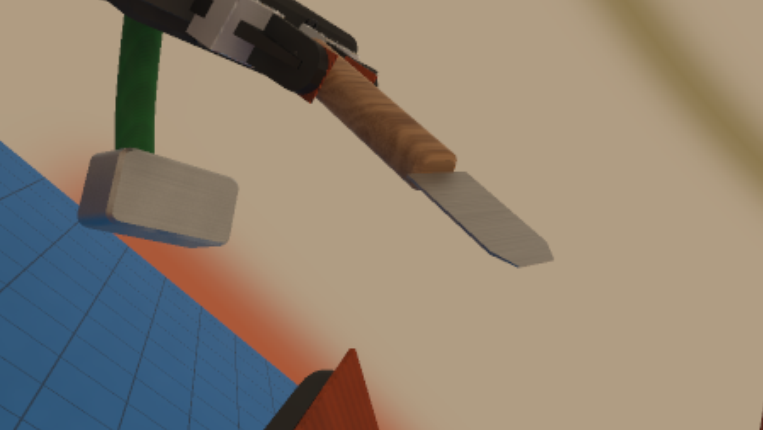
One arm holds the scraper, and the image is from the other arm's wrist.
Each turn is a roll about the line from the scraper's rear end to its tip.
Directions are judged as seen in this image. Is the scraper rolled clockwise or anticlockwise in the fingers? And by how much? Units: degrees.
20° anticlockwise

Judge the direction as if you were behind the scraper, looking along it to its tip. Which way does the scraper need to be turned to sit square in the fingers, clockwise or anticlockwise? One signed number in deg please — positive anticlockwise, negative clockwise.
20

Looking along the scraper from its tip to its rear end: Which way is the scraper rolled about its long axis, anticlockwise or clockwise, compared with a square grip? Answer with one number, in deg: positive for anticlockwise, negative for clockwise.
20
